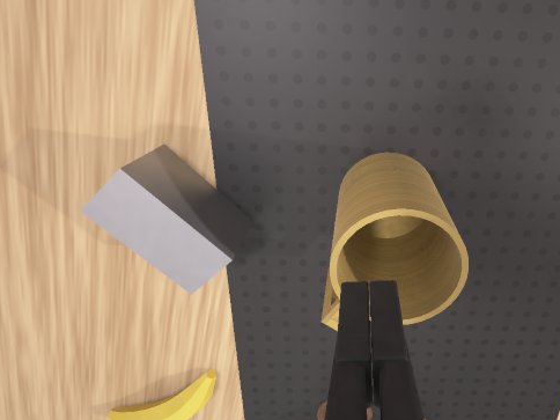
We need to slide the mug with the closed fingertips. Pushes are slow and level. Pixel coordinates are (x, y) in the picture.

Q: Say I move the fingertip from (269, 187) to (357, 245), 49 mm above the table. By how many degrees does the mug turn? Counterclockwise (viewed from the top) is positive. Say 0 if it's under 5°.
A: 18
